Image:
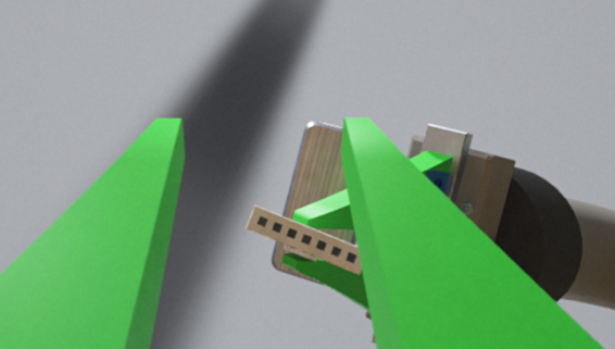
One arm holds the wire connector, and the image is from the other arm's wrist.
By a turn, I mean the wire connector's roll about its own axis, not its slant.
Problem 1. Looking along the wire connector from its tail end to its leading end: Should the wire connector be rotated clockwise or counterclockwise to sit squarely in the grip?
clockwise
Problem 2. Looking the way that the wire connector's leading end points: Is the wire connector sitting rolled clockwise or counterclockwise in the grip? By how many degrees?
7° counterclockwise
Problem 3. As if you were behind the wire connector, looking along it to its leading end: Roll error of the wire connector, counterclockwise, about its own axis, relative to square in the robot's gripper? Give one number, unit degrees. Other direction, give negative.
7
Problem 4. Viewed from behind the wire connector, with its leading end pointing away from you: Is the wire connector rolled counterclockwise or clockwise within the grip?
counterclockwise
